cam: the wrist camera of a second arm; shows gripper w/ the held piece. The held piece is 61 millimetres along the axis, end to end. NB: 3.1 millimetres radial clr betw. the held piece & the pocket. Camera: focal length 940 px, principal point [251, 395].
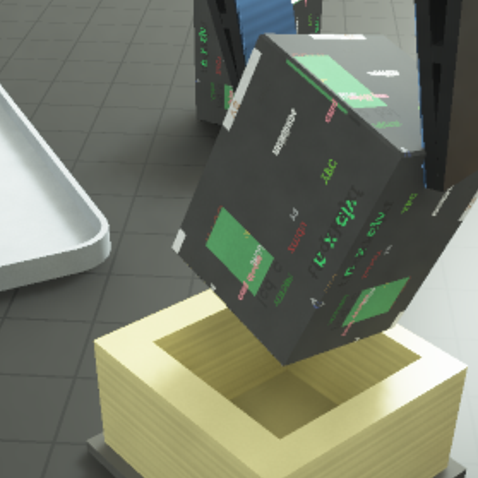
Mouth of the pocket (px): [286, 349]
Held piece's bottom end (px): [285, 290]
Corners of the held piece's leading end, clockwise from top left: [174, 251], [287, 228], [389, 328], [282, 365]
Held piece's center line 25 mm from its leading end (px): [324, 215]
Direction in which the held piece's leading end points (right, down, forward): [-0.37, 0.68, 0.63]
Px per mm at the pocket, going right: 3.7
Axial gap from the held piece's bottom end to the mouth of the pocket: 14 mm
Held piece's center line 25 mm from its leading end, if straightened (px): [288, 205]
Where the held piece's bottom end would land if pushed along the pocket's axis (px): [283, 333]
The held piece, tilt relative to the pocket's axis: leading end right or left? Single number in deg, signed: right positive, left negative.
-21
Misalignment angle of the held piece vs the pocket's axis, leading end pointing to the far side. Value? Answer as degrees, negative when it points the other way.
+2
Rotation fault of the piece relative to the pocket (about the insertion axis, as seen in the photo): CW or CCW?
CCW
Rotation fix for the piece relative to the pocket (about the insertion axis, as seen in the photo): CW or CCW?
CW
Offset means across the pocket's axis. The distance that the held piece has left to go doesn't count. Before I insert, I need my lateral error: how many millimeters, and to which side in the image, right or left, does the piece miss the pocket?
1 mm, left
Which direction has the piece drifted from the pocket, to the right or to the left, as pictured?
It has drifted to the left.
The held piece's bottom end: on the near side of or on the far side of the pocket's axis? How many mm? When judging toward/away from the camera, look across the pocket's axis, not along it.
7 mm to the far side
